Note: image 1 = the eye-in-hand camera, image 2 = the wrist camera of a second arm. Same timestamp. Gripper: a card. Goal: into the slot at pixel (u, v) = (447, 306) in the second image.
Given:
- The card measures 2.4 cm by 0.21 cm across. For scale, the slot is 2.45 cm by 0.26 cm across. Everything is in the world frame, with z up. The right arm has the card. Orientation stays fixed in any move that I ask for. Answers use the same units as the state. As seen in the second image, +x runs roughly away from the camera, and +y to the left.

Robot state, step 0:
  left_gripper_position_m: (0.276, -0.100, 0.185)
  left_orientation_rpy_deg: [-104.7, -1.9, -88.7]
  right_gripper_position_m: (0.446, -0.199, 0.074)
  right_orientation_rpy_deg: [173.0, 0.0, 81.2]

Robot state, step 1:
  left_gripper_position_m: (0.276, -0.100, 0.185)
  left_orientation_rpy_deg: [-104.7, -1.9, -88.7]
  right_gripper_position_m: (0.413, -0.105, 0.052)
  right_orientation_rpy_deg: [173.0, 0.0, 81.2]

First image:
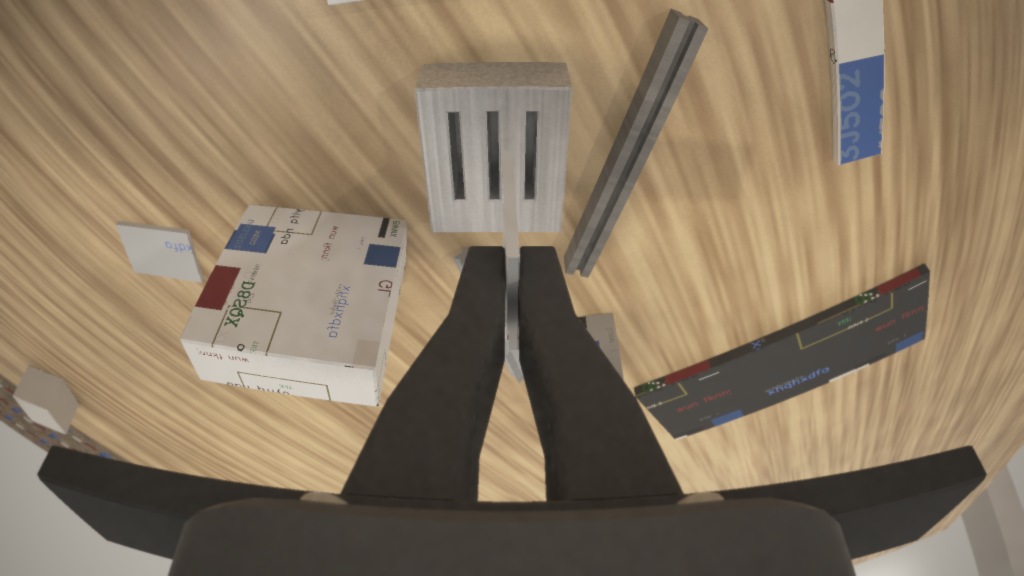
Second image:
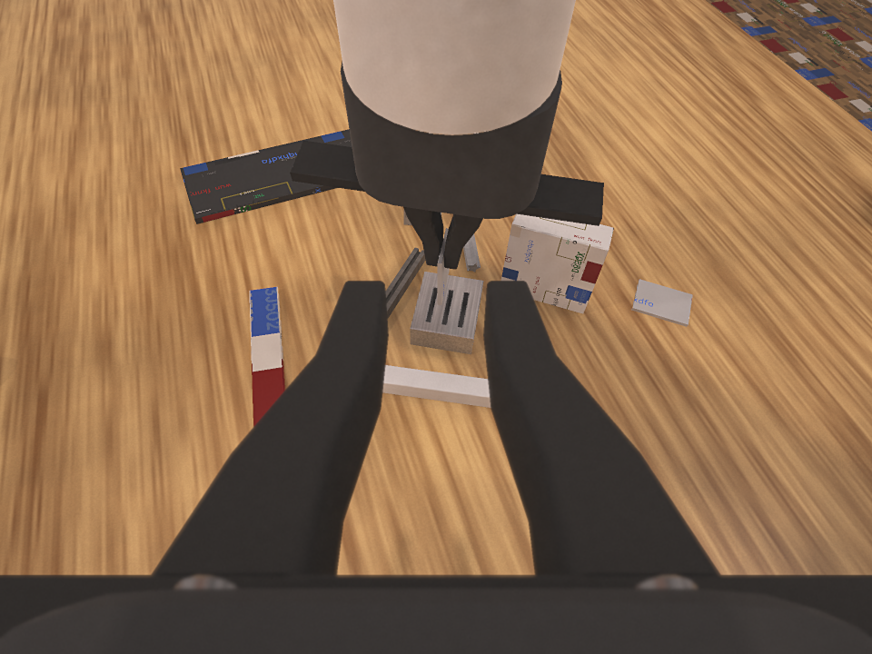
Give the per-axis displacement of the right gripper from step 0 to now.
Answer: (-0.033, 0.094, -0.022)
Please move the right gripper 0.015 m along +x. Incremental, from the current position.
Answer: (0.015, 0.000, 0.000)
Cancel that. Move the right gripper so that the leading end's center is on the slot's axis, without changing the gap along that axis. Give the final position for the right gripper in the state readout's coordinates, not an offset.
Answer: (0.411, -0.108, 0.052)
